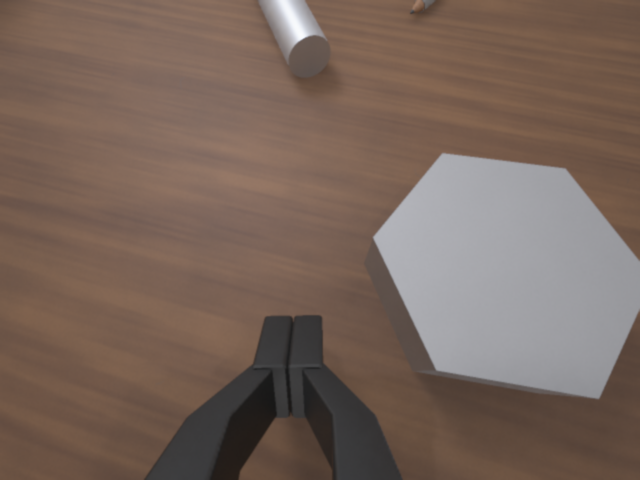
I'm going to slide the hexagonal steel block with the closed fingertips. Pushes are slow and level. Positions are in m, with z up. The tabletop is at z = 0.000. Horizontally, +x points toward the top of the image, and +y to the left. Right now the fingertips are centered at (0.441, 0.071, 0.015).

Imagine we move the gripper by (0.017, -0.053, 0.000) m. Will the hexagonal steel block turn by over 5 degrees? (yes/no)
no

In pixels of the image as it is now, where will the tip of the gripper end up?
(443, 288)

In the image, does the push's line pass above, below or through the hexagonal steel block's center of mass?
Through it

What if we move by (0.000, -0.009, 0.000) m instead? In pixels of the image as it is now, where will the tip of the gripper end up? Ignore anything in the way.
(320, 338)

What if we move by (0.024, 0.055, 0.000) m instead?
(148, 271)

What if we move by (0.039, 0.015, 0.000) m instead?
(259, 234)

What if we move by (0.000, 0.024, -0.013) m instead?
(233, 342)

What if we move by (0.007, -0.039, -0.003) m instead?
(407, 320)

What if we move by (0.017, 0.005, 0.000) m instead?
(282, 289)
